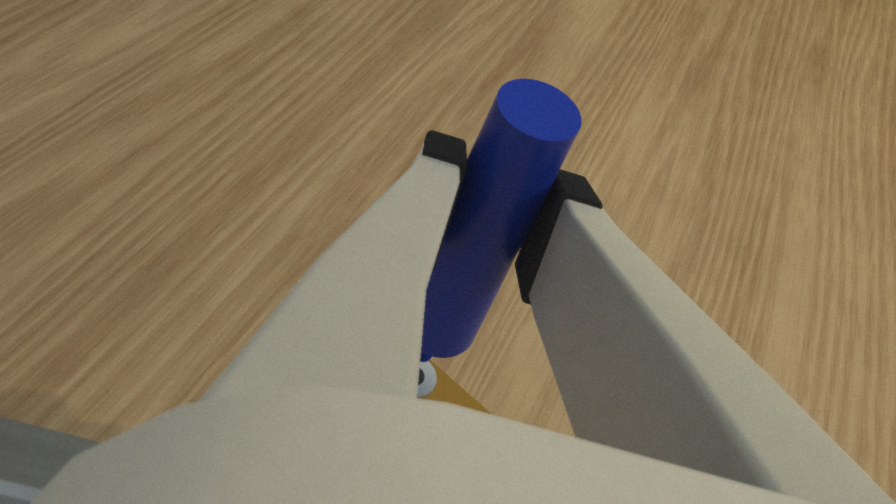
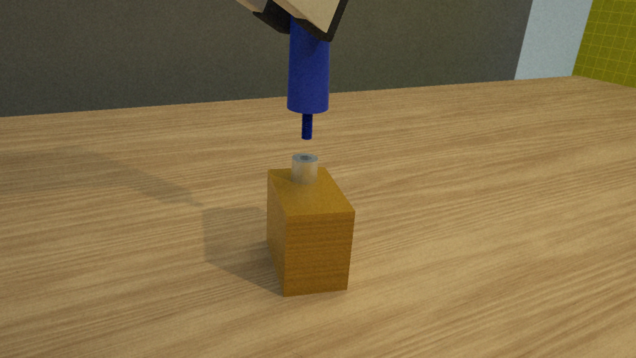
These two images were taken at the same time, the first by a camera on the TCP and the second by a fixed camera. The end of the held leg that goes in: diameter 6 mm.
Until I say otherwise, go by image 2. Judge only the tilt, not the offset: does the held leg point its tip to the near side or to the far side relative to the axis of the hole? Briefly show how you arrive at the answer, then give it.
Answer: If it were straight, the held leg would be seen about 71° from end-on
It's seen about 69° from end-on
Its upper end leans 71 - 69 = 2° to the near side, so its tip points to the far side
=> far side
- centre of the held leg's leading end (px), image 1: (422, 353)
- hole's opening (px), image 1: (413, 375)
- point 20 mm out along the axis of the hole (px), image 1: (428, 338)
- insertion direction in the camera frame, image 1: [-0.25, 0.64, 0.72]
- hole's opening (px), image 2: (305, 157)
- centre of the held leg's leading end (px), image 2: (306, 138)
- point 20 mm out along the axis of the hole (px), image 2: (306, 123)
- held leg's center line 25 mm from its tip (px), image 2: (308, 93)
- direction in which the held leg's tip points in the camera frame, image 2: [-0.04, 0.89, 0.45]
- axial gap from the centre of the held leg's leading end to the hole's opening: 11.5 mm
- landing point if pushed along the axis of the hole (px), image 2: (305, 157)
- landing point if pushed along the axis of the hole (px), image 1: (413, 374)
